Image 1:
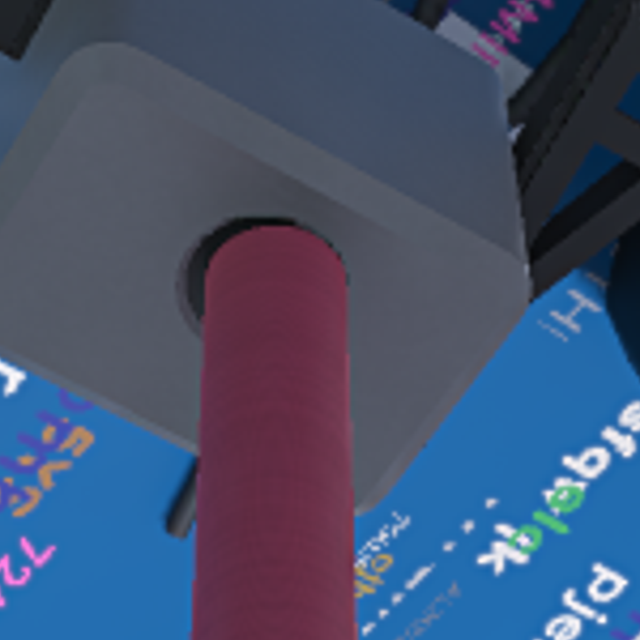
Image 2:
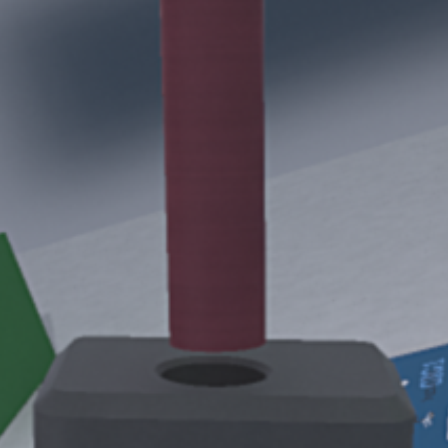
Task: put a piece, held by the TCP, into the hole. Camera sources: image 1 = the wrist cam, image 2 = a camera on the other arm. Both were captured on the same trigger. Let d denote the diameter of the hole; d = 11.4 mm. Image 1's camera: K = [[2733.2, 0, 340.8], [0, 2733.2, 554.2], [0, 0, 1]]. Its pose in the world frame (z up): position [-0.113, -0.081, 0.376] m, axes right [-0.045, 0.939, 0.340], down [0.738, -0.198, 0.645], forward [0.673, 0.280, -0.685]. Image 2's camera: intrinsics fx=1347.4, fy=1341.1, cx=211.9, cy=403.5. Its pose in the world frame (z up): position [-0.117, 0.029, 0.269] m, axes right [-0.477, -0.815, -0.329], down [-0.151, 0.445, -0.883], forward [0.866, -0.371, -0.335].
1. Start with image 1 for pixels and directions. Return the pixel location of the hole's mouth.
(262, 289)

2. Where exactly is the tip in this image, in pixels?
(275, 285)

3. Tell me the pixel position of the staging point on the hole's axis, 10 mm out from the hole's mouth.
(260, 360)

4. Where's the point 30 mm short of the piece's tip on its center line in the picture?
(274, 548)

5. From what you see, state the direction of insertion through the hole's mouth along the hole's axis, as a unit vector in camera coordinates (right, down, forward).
[-0.01, -0.58, 0.81]

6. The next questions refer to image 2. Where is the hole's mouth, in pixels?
(213, 370)

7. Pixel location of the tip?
(217, 342)

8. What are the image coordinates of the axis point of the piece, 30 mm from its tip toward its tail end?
(212, 47)

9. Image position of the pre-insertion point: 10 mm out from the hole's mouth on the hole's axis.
(215, 279)

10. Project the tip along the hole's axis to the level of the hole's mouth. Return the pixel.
(217, 377)

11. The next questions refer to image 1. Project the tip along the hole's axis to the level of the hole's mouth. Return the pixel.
(276, 259)

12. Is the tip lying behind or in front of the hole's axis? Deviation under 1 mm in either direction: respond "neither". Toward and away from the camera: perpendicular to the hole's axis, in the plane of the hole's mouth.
In front

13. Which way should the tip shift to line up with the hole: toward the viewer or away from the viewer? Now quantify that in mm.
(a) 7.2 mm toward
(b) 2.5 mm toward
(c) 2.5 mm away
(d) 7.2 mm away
c

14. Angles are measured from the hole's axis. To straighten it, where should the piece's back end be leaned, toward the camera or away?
It should be leaned toward the camera.

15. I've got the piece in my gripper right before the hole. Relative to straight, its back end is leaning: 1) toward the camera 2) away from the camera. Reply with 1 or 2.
2

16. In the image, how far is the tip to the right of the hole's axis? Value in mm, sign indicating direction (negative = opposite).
1.0

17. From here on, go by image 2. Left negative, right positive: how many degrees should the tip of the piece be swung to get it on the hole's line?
-2°

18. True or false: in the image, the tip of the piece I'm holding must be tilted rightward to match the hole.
False
